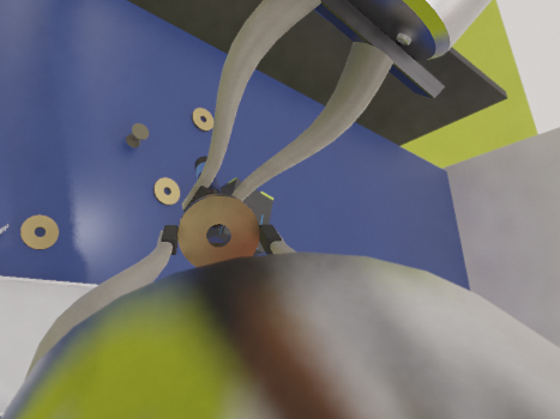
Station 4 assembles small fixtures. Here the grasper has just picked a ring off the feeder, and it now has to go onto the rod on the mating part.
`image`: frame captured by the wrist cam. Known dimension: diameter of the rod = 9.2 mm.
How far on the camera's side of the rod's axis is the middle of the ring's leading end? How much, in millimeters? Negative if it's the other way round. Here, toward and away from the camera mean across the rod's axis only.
-1.5
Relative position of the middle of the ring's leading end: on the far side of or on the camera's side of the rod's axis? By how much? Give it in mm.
1.5 mm to the far side
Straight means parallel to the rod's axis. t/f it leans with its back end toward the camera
true
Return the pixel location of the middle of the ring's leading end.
(217, 232)
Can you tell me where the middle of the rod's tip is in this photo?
(216, 222)
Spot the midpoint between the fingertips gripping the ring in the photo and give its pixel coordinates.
(218, 232)
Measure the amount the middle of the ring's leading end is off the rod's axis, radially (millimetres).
1.5
